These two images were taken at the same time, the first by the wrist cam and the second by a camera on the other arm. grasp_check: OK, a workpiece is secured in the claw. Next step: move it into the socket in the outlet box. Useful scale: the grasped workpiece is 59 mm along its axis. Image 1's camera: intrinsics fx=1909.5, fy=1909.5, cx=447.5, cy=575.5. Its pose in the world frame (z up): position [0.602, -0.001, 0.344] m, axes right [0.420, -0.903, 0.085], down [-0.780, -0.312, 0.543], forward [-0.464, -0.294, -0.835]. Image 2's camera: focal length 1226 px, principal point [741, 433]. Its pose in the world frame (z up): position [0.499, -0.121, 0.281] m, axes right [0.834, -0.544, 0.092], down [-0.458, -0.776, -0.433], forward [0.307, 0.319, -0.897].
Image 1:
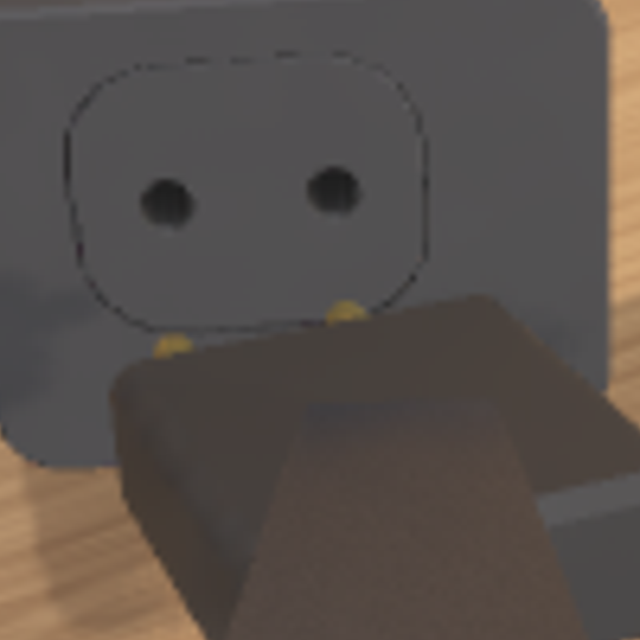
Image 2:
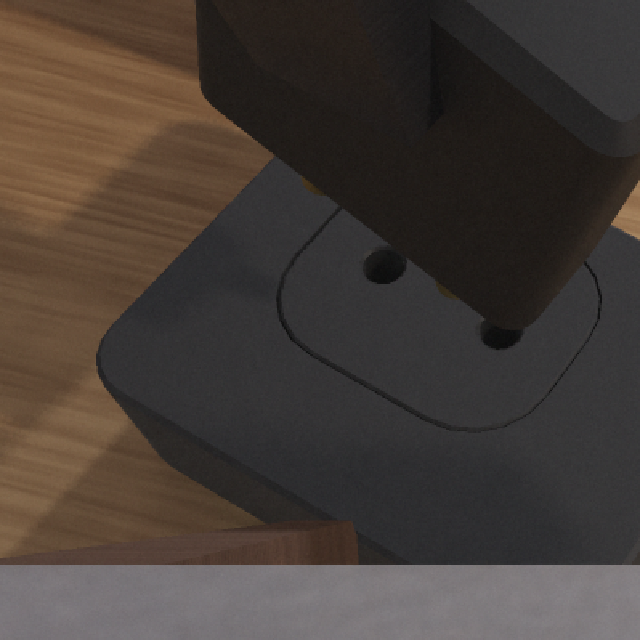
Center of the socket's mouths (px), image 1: [249, 199]
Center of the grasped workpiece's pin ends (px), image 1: [258, 334]
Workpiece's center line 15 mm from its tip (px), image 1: [307, 392]
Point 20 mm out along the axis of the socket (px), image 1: [249, 271]
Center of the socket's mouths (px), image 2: [441, 297]
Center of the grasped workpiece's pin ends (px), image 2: [387, 232]
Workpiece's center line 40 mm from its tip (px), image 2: [438, 46]
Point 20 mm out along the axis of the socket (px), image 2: [419, 209]
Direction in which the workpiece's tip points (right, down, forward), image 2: [-0.37, 0.26, 0.89]
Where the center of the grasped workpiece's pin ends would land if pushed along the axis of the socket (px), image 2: [416, 331]
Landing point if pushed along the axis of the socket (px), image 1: [258, 249]

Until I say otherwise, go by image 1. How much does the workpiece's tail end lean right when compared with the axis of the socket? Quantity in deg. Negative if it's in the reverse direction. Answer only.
19

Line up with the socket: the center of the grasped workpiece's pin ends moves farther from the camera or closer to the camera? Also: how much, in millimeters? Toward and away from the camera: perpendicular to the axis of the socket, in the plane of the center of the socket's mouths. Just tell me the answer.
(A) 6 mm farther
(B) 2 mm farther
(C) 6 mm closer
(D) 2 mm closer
C

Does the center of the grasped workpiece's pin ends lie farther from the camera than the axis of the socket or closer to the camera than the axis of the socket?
Farther

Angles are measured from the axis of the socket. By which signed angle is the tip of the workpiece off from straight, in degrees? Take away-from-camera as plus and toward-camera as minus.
+2°

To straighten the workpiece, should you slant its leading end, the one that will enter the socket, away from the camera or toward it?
toward

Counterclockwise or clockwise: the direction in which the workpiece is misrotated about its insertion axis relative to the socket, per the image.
clockwise

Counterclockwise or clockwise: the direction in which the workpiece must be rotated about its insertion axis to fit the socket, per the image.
counterclockwise

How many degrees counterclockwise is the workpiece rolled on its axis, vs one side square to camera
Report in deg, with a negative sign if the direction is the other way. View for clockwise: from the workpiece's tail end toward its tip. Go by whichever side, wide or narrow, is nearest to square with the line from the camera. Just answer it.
-32

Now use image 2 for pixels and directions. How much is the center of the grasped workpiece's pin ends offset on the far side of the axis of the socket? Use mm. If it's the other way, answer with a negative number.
-4
